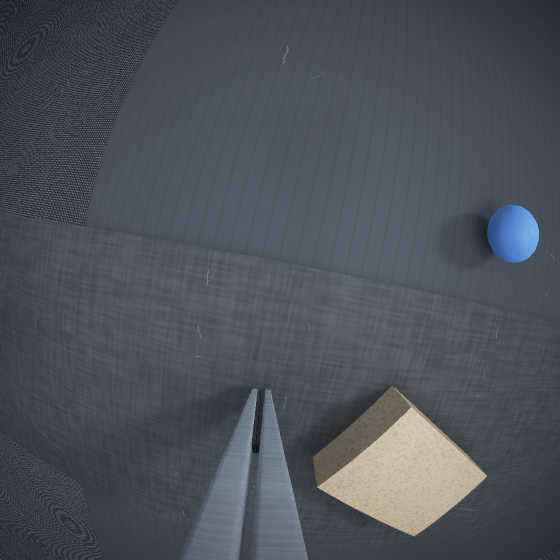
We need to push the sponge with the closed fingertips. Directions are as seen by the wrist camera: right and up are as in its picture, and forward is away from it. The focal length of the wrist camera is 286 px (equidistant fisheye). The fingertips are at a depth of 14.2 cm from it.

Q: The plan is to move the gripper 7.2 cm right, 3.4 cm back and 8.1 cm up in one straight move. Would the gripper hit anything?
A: No

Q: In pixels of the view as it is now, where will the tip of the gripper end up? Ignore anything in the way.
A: [428, 228]

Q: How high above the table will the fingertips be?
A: 3.4 cm

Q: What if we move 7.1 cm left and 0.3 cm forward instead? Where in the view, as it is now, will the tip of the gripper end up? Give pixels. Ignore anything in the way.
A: [140, 382]

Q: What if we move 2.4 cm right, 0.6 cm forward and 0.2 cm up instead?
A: [306, 385]

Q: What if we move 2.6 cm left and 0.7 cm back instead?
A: [209, 396]

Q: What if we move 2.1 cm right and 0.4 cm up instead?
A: [302, 386]
